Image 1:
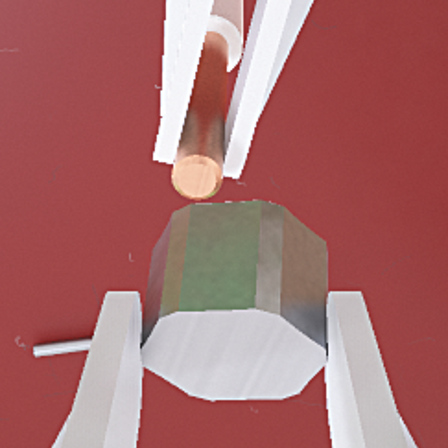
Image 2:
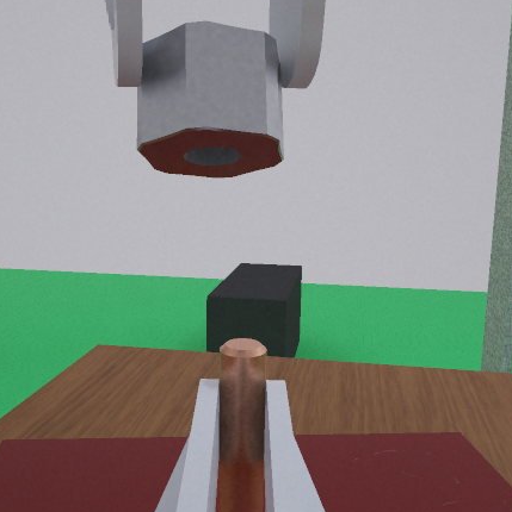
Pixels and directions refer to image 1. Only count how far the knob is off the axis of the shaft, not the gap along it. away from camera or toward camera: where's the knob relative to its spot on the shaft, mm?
toward camera, 8.7 mm
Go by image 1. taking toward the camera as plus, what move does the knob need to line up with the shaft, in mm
-8.7 mm
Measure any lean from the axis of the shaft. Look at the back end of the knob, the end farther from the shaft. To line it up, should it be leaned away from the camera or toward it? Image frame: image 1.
Toward it
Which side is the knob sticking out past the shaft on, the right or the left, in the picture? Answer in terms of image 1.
right
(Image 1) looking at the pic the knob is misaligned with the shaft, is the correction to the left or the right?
to the left
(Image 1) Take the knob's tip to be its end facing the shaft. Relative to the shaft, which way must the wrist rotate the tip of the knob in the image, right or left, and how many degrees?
Left, 2 degrees
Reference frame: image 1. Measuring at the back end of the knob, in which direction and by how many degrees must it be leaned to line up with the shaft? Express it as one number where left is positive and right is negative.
-2°
